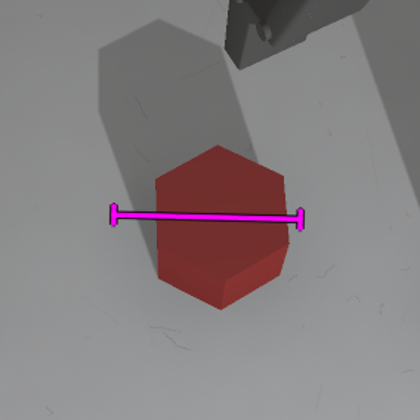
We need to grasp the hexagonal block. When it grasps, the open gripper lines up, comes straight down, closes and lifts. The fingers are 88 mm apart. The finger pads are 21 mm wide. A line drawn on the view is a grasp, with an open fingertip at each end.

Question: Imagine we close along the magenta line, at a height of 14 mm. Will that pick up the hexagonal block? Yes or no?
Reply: Yes
